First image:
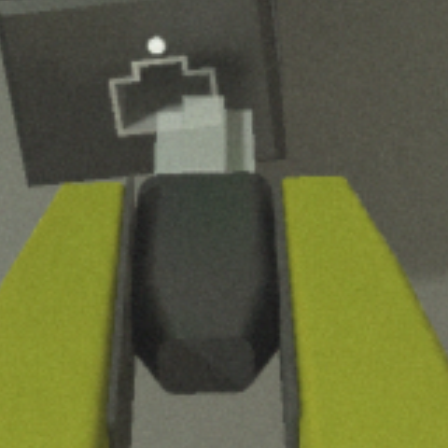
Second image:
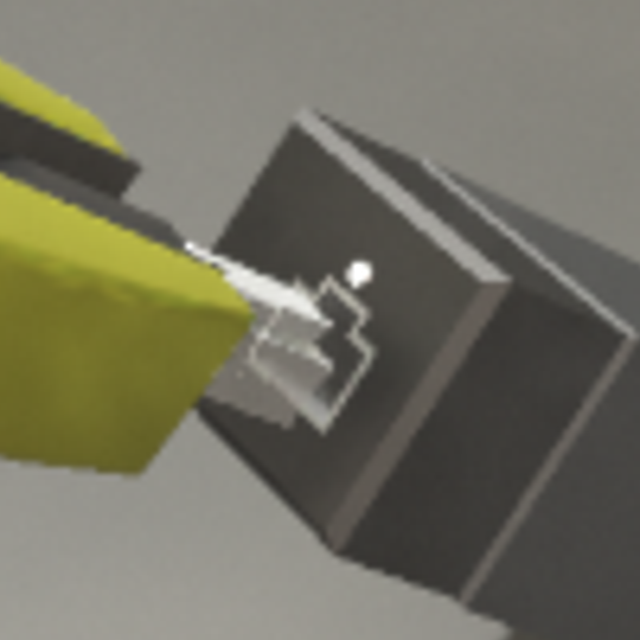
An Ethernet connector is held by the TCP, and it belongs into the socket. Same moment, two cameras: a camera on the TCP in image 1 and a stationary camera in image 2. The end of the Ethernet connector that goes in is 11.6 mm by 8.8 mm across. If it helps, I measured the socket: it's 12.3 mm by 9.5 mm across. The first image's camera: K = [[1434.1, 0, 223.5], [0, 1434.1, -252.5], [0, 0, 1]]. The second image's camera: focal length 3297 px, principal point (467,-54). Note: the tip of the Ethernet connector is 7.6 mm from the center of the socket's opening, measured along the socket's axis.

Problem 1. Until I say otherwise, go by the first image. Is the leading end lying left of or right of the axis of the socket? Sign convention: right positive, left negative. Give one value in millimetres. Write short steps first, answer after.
Leading end at (205,133), socket at (165,102)
Gap along the axis ≈ 7.6 mm
Pushed straight in, it lands at (205,98)
Its miss has a component of 39.6 px right
Scale that way ≈ 7.71 px/mm
Offset = 39.6 / 7.71 = 5.1 mm
So: 5.1
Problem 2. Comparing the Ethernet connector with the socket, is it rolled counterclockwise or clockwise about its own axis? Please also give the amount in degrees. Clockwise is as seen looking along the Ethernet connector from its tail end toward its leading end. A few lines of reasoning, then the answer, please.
Across its leading end, its midline runs from (158,134) to (251,131)
Matched to the socket, that would run from (159,138) to (251,128)
So it's rolled about 5° clockwise
So: 5° clockwise
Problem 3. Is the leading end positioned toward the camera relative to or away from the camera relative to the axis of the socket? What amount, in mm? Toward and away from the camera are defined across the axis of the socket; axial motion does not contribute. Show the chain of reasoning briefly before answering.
The first image: leading end at (205,133), socket at (165,102)
The second image: leading end at (281,360), socket at (309,355)
Let g be the gap along the axis, d the offset away from the first image's camera, and s the offset to the right in the first image
s ≈ 5.1 mm
In the first image it looks 3.6 mm out along the axis: 0.56 g + 0.83 d - 0.02 s = 3.6
In the second image it looks 1.3 mm across the axis (down is positive): 0.92 d + 0.39 s = 1.3
Solving: g = 7.7 mm, d = -0.7 mm
So: 0.7 mm toward
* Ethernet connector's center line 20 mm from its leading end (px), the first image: (205,239)
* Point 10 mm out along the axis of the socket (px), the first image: (163,148)
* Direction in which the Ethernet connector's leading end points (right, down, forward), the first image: [-0.01, -0.34, 0.94]
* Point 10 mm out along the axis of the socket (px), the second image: (233,323)
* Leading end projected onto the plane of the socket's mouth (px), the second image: (339,384)
